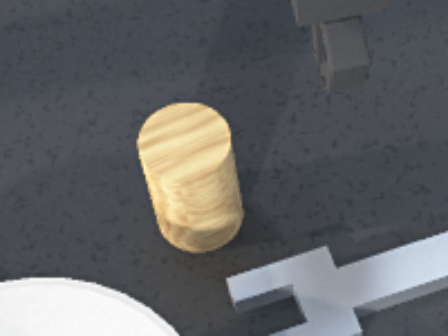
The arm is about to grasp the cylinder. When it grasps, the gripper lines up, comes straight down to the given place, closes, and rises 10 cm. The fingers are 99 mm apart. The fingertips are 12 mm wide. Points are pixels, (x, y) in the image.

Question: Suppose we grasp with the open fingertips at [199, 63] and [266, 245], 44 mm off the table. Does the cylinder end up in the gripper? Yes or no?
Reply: No
